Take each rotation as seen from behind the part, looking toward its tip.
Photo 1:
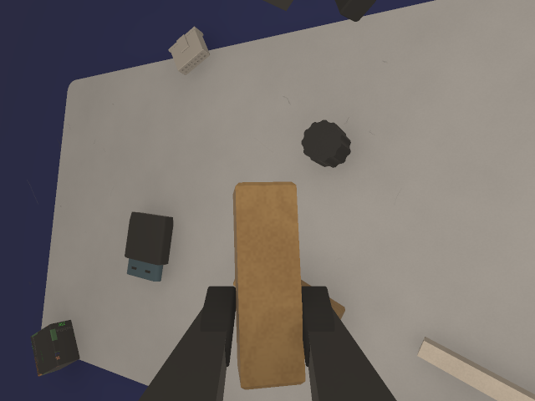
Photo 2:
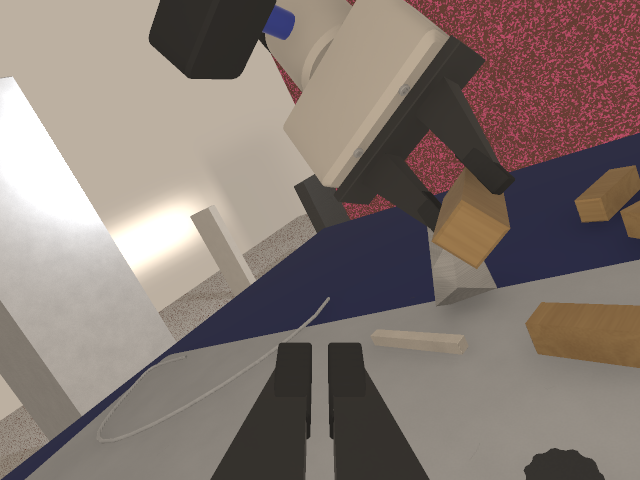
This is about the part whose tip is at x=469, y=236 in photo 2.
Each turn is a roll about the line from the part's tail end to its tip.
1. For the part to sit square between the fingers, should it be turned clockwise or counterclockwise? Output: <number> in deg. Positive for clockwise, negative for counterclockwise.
-8
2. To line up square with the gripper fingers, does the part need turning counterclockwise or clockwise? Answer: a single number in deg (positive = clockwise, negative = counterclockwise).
-8
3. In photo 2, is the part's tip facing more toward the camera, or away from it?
toward
